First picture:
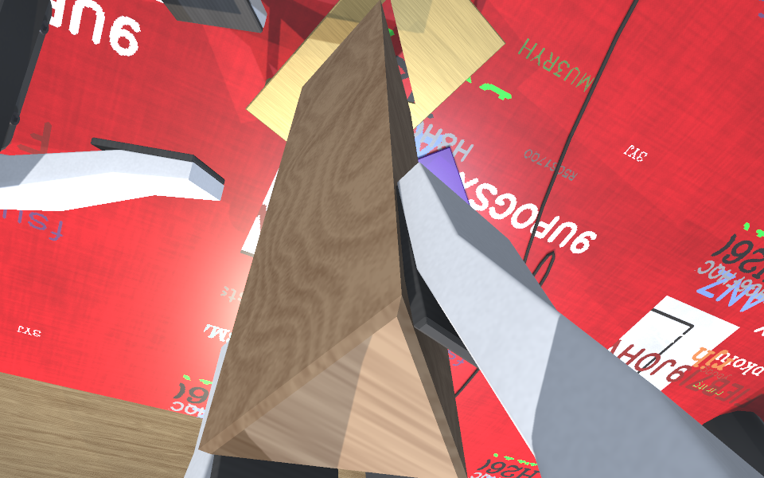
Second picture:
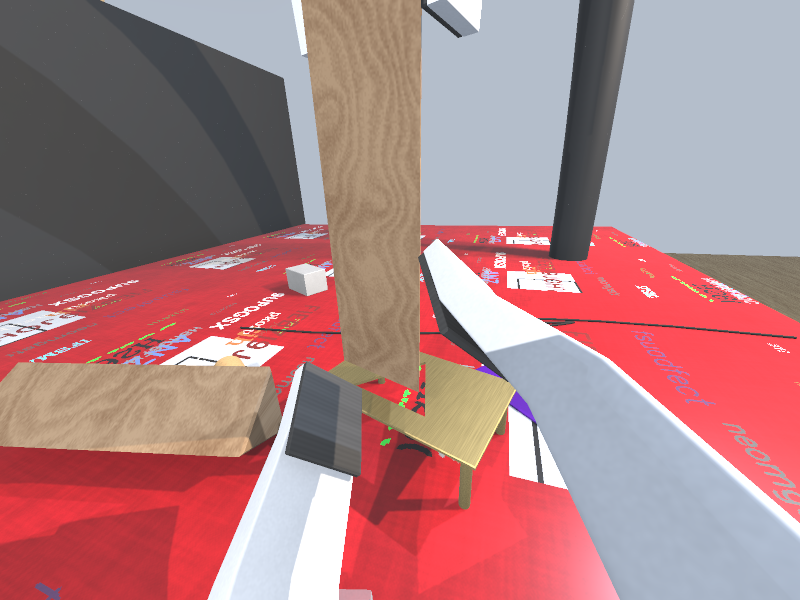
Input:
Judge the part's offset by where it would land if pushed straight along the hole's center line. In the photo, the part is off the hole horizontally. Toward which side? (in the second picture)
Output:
The left side

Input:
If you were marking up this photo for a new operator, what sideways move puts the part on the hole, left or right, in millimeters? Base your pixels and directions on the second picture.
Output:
Right, 2.8 mm

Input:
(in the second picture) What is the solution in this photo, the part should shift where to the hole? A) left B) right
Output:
B

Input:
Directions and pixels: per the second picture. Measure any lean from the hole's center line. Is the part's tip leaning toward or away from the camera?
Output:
It's leaning away from the camera.

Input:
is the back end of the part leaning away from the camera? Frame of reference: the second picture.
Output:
no

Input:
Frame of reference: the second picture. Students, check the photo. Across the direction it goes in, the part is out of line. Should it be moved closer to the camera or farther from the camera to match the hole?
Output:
Farther

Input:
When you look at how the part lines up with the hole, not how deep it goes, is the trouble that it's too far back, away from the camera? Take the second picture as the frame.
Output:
No

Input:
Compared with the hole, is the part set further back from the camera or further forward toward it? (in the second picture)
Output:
Further forward
